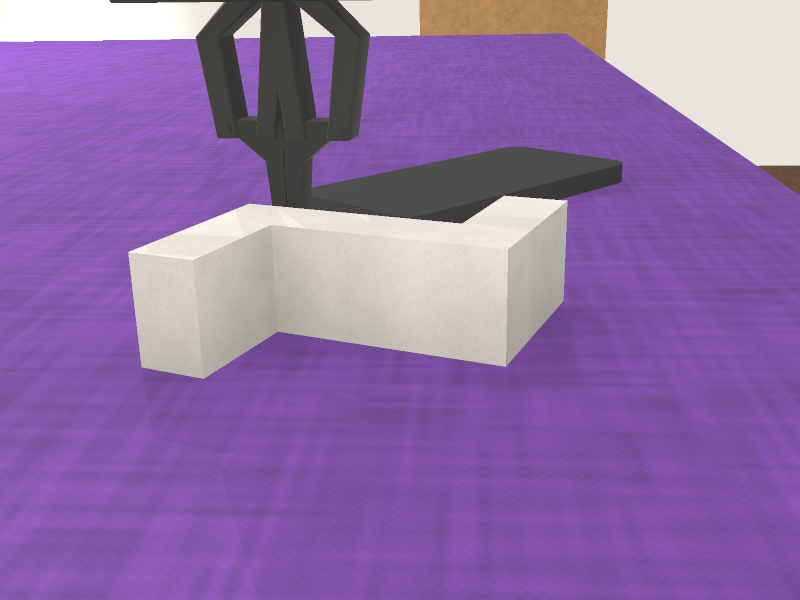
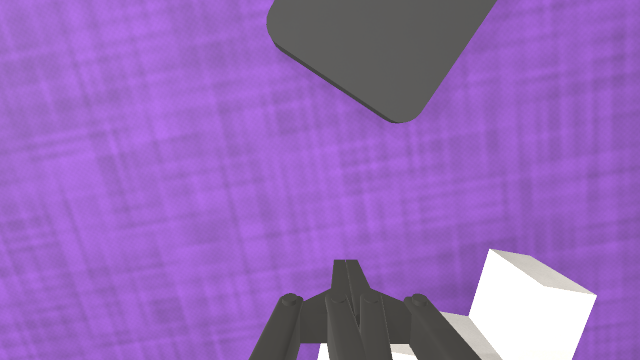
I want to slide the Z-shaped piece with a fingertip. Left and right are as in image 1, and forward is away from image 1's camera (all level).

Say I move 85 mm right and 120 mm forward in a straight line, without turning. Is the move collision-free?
Yes.
